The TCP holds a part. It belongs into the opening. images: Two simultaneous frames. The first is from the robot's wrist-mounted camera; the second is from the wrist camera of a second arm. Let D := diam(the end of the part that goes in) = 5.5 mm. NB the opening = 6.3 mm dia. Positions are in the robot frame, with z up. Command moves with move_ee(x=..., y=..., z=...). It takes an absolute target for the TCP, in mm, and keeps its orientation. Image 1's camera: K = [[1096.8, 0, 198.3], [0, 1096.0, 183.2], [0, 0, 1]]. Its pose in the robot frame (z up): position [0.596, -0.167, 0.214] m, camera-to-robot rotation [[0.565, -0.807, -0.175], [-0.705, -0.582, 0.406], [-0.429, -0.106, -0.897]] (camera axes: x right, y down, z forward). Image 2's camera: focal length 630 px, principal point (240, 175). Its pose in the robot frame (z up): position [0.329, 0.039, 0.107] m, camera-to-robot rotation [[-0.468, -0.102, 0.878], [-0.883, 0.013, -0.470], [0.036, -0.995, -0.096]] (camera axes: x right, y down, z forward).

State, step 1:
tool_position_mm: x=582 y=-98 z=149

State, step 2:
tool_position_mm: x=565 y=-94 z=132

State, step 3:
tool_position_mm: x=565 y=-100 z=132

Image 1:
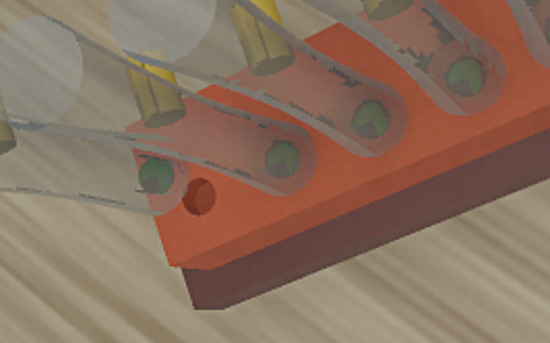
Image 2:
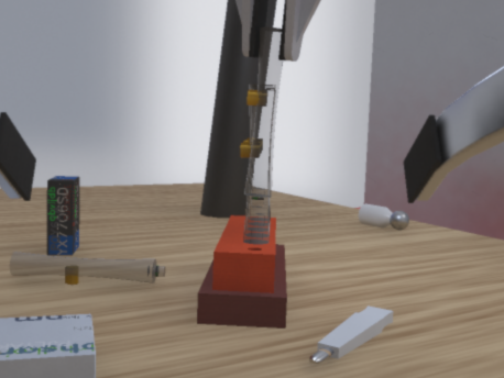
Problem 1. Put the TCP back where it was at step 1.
move_ee(x=582, y=-98, z=149)

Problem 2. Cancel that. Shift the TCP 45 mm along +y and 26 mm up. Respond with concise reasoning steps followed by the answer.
Now at x=565 y=-100 z=132
Move by x=0 y=45 z=26
x: 565 + 0 = 565
y: -100 + 45 = -55
z: 132 + 26 = 158
=> move_ee(x=565, y=-55, z=158)
